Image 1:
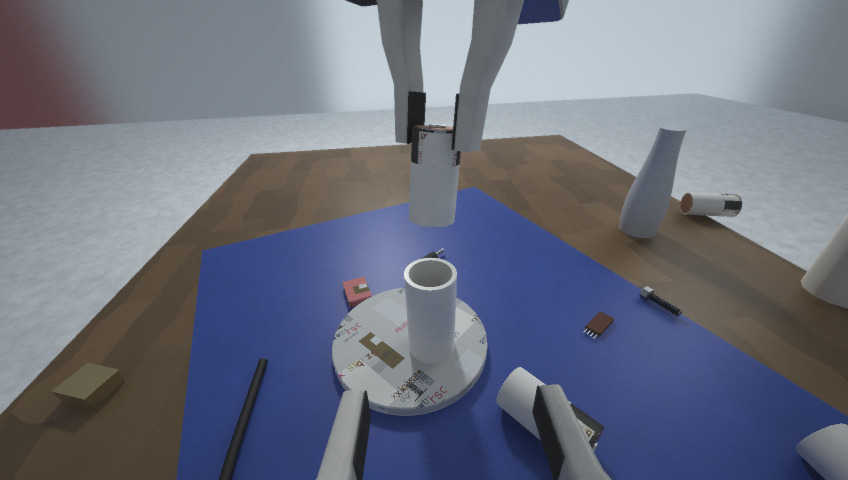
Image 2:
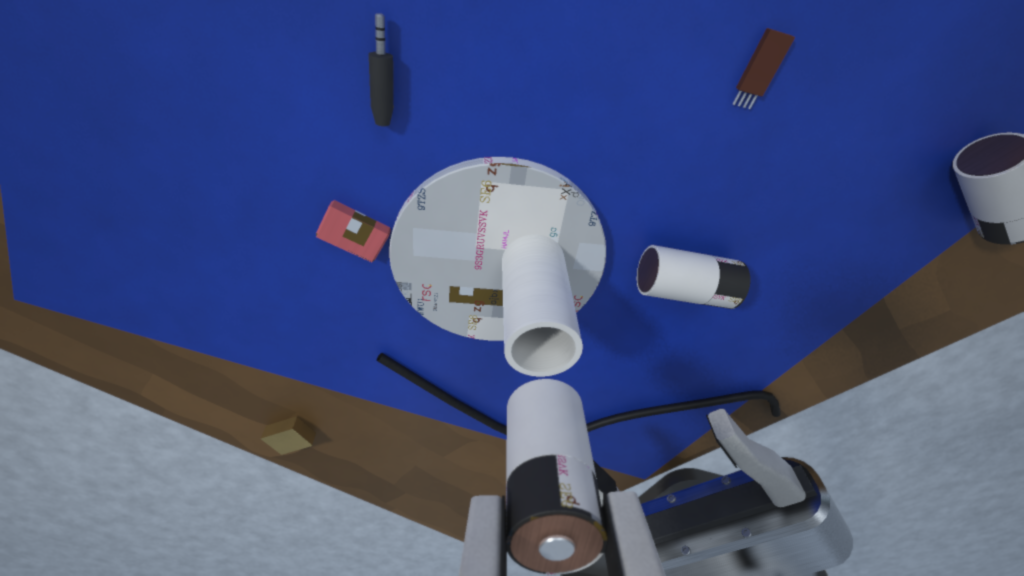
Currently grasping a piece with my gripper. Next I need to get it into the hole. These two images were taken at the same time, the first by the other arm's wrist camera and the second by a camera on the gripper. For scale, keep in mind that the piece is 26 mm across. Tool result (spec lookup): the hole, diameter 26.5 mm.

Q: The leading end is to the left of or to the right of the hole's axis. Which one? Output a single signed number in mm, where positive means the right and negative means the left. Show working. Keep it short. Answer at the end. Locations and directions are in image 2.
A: Leading end at (544, 407), hole at (543, 350)
Gap along the axis ≈ 33.0 mm
Pushed straight in, it lands at (537, 340)
Its miss has a component of 4.9 px to the left
Scale that way ≈ 2.47 px/mm
Offset = 4.9 / 2.47 = 2.0 mm
Answer: -2.0
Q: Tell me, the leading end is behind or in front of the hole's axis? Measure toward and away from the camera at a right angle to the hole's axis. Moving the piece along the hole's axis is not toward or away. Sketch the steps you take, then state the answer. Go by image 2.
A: Image 2: leading end at (544, 407), hole at (543, 350)
Image 1: leading end at (431, 219), hole at (430, 272)
Let g be the gap along the axis, d the offset away from image 2's camera, and s the offset to the right in image 2
s ≈ -2.0 mm
In image 2 it looks 19.6 mm out along the axis: 0.73 g + 0.69 d = 19.6
In image 1 it looks 30.1 mm out along the axis: 0.79 g - 0.54 d - 0.29 s = 30.1
Solving: g = 33.0 mm, d = -6.5 mm
Answer: in front
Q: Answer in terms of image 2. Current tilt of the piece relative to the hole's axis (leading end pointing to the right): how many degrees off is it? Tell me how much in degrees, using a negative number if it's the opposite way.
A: 1
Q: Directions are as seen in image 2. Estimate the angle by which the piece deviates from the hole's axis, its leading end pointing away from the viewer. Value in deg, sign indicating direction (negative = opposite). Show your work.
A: If it were straight, the piece would be seen about 53° from end-on
It's seen about 43° from end-on
Its tail end leans 53 - 43 = 10° toward the viewer, so its leading end points away from the viewer
Answer: 10
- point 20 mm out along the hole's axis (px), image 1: (429, 245)
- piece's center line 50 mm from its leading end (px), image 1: (437, 127)
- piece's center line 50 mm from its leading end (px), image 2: (556, 545)
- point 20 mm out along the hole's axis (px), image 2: (548, 389)
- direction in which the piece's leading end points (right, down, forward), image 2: [-0.01, -0.47, 0.88]
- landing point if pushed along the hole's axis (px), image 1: (432, 266)
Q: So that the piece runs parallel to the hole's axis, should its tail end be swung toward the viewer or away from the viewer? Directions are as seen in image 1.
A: toward
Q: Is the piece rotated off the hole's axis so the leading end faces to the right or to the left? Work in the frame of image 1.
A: left
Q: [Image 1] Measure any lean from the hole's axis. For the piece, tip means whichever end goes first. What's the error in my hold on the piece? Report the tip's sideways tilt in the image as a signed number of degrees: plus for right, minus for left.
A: -4°
